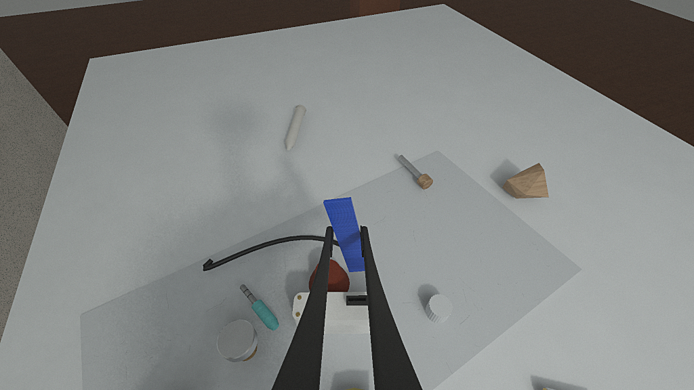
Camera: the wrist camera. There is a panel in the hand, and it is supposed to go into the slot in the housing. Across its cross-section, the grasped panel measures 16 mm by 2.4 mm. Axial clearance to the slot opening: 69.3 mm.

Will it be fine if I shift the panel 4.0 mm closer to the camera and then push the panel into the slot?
Not yet. That move goes the wrong way. Tilt the panel's top 9.8 degrees right, pivoting on its tip. Move the panel 4.0 mm farther from the camera. Then slide it straight in.

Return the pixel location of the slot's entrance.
(357, 298)

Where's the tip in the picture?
(359, 270)

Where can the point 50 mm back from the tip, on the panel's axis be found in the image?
(348, 236)

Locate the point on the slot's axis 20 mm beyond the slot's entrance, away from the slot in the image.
(357, 290)

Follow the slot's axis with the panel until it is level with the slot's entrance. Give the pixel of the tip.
(357, 303)
